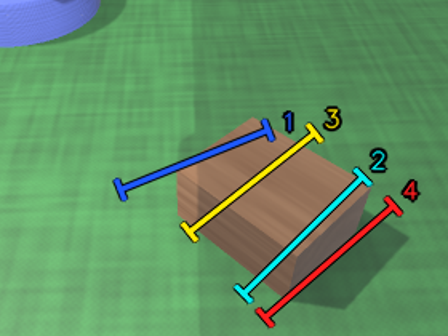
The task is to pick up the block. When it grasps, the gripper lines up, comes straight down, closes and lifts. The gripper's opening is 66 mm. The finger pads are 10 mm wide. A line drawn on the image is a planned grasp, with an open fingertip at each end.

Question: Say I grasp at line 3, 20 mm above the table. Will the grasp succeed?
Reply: Yes.
